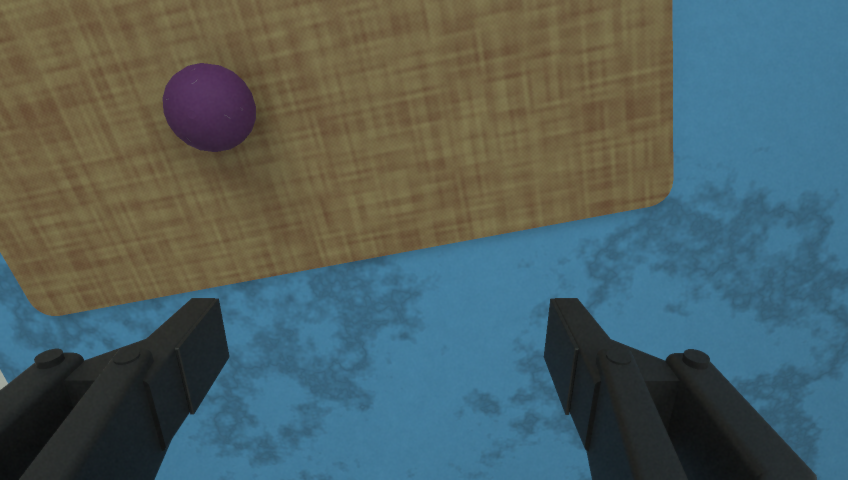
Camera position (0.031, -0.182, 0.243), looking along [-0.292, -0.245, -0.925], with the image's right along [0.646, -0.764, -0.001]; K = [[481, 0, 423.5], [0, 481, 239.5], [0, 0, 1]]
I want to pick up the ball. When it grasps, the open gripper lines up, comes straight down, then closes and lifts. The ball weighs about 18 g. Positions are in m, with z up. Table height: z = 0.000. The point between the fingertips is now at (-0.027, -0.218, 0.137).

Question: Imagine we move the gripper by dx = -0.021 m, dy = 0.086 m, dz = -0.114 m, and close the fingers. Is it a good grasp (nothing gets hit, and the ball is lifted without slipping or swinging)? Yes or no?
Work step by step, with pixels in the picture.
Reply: Open fingertips: (130, 112) and (317, 112)
Their height above the table: 0.023 m
Way in: clear.
The fingers overlap it by 0.015 m from their tips.
Width at the pads: 0.037 m
Once gripped, the pads press on it about 10° from head-on.
Weight: about 18 g
Center of mass: (210, 108), 0.001 m horizontally from the middle of where it's gripped
The pads can hold that.
Answer: Yes

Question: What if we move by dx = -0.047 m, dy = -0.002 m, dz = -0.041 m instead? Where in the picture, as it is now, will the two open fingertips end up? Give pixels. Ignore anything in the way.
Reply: (205, 353) and (432, 354)

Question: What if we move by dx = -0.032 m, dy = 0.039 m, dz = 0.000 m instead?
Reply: (27, 325) and (349, 326)

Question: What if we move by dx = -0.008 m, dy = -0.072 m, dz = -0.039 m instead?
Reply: (419, 390) and (642, 390)

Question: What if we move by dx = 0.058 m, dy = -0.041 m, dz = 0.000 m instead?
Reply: (494, 267) and (835, 267)

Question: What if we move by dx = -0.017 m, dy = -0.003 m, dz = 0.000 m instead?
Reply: (199, 375) and (506, 375)

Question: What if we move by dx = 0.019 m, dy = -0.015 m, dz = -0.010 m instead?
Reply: (322, 293) and (625, 293)

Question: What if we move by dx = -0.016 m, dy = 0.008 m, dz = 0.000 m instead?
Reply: (165, 350) and (481, 350)

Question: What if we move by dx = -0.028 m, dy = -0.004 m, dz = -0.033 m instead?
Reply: (229, 334) and (472, 334)
